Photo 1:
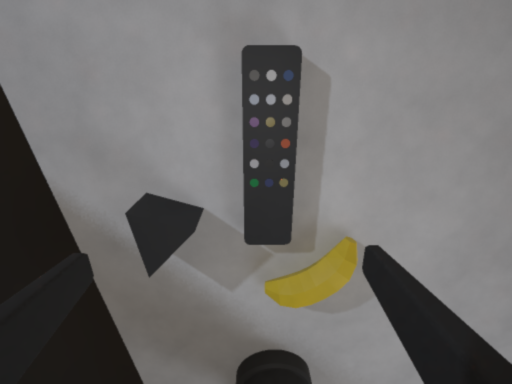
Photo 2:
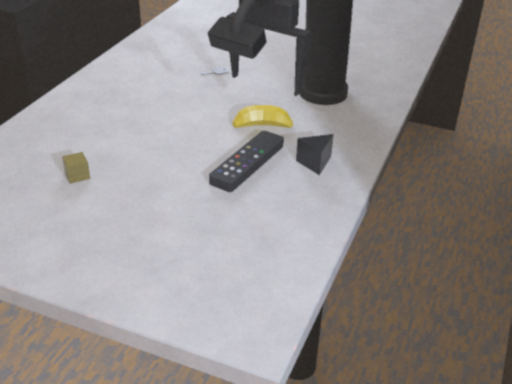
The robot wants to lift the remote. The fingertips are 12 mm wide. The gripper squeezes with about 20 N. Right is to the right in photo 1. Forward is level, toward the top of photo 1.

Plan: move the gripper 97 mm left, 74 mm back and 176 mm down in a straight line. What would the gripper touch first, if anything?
The table
